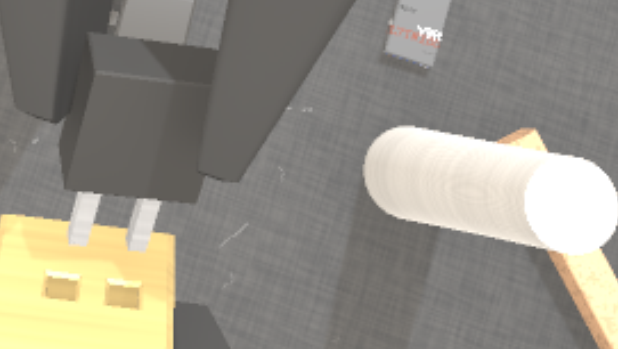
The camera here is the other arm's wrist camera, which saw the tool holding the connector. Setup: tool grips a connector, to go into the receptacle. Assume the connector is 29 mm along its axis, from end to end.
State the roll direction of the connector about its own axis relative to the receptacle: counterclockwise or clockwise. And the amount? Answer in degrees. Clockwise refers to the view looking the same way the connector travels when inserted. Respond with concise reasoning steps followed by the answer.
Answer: Across its leading end, its midline runs from (67, 238) to (144, 245)
Matched to the receptacle, that would run from (67, 233) to (144, 250)
So it's rolled about 11° counterclockwise
Answer: 11° counterclockwise
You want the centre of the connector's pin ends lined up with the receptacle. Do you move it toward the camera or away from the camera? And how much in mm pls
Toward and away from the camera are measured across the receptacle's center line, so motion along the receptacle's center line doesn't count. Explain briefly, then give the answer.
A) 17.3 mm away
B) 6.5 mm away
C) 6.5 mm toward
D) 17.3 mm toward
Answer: Leading end at (106, 242), receptacle at (92, 289)
Gap along the axis ≈ 2.3 mm
Pushed straight in, it lands at (104, 255)
Its miss has a component of 35.3 px away from the camera
Scale that way ≈ 5.46 px/mm
Offset = 35.3 / 5.46 = 6.5 mm
Answer: C
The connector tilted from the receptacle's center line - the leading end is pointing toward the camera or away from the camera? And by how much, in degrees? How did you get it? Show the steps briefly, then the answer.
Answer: If it were straight, the connector would be seen about 49° from end-on
It's seen about 50° from end-on
Its tail end leans 50 - 49 = 1° away from the camera, so its leading end points toward the camera
Answer: 1° toward
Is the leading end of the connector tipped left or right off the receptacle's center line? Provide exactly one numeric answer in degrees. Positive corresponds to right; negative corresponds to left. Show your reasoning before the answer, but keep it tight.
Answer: Leading end at (106, 242)
20 mm back along its center line: (142, 118)
If it were straight, that would be at (121, 116)
The difference has a component of 20.2 px right
At about 8.05 px/mm, that's 20.2 / 8.05 = 2.5 mm
Its tail end leans asin(2.5 / 20) = 7° that way, so its leading end points left
Answer: -7
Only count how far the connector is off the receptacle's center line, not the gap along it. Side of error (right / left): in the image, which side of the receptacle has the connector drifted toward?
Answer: Right
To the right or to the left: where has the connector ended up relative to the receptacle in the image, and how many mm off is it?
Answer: To the right, 1.0 mm
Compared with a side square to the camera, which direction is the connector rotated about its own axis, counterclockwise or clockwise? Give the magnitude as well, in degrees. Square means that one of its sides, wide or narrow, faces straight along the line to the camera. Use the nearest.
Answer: 18° counterclockwise
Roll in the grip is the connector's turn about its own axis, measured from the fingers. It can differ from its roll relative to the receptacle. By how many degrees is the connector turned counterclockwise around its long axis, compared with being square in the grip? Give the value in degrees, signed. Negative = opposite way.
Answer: 30
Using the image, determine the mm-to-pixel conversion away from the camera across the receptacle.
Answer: 5.7
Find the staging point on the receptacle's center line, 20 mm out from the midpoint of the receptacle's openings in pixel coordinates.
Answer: (108, 162)
